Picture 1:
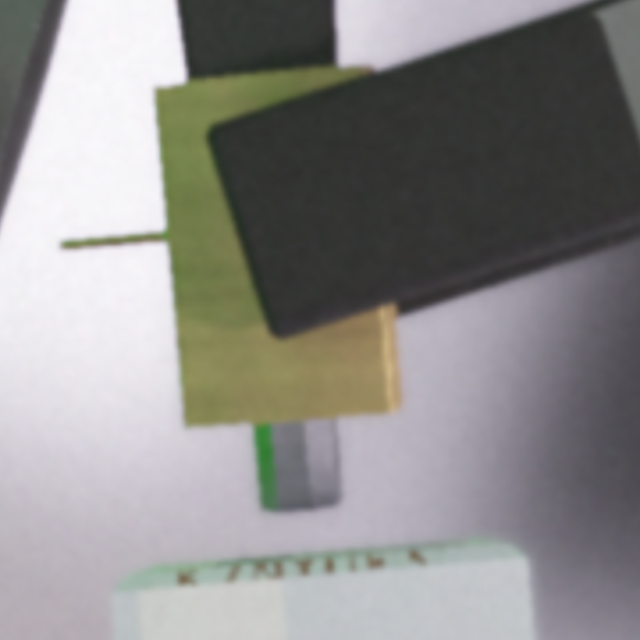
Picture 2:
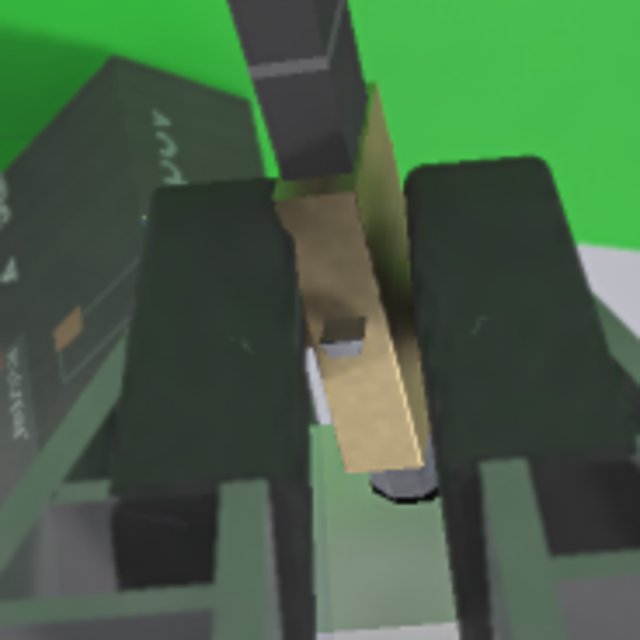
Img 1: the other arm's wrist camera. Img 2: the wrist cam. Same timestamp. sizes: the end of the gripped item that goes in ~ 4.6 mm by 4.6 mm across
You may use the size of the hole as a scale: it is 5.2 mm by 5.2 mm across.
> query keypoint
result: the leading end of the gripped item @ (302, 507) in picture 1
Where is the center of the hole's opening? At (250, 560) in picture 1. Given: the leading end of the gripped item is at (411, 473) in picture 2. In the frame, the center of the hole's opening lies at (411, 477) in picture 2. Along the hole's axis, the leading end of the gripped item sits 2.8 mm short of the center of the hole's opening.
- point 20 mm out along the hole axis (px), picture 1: (220, 210)
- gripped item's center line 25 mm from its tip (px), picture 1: (261, 64)
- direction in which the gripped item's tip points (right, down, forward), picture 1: [0.09, 0.99, 0.12]
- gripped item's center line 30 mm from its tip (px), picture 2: (305, 56)
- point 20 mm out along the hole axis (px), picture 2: (390, 208)
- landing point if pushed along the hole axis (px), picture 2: (414, 509)
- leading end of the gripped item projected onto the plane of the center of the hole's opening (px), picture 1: (306, 555)

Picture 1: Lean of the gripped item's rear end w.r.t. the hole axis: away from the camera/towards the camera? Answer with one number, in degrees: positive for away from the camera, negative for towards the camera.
-7.9
